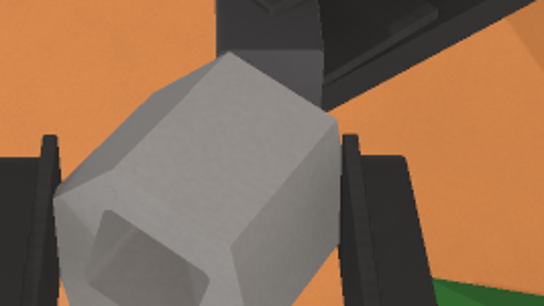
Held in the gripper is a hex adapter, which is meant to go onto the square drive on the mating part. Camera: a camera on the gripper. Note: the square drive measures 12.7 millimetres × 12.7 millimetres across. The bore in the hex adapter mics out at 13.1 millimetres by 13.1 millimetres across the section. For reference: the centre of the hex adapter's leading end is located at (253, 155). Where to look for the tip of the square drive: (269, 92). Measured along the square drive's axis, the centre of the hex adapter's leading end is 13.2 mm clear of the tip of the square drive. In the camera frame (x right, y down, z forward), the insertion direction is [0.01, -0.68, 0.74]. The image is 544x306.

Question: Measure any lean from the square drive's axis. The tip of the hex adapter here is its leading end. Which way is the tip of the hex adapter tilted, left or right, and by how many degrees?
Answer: Right, 31 degrees

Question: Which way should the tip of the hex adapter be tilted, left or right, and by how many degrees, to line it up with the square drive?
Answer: Left, 31 degrees

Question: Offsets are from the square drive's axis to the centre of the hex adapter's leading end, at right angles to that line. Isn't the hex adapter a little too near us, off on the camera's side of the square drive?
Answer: Yes

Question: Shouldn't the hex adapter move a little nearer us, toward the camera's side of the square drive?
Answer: No

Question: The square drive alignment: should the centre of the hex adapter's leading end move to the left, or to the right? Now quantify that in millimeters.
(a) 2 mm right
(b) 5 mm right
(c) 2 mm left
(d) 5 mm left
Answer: a

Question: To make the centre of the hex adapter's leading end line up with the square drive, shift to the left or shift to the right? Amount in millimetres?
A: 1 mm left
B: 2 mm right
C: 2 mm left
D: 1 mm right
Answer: B

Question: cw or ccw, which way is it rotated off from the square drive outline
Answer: cw
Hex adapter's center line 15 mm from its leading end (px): (185, 232)
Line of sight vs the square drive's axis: 38 degrees
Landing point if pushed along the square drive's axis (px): (249, 85)
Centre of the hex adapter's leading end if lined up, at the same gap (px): (274, 162)
